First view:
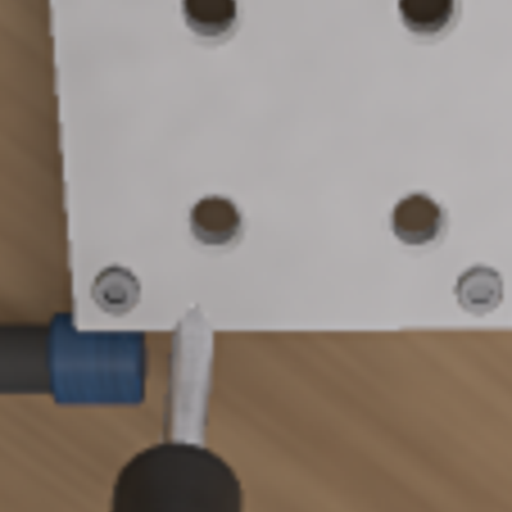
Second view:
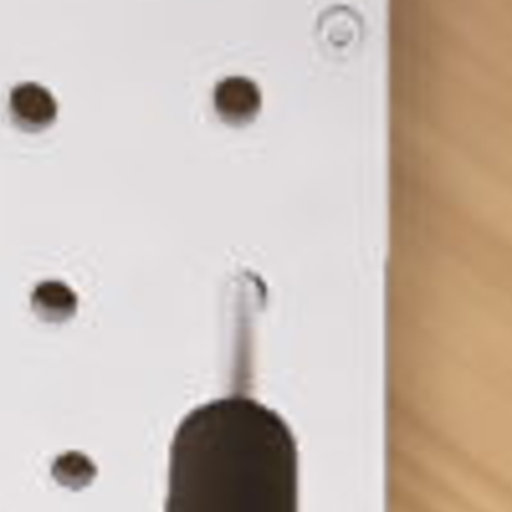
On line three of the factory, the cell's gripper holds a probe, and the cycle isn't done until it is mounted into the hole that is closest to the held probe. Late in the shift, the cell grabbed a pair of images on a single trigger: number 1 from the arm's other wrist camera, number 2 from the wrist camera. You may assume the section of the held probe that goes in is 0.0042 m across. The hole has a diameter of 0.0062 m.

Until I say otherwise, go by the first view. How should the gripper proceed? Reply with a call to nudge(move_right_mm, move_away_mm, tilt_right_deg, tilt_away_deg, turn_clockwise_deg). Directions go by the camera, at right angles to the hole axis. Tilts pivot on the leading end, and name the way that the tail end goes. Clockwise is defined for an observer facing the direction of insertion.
nudge(0.7, 5.0, -1, 0, 0)
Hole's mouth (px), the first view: (213, 223)
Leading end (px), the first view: (196, 308)
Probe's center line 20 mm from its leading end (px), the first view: (188, 395)
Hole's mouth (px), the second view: (237, 104)
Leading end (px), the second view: (239, 268)
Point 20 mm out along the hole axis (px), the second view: (237, 166)
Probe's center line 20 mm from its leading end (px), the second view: (237, 353)
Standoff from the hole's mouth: 35.7 mm
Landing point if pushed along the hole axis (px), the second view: (238, 146)
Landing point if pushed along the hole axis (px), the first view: (213, 182)
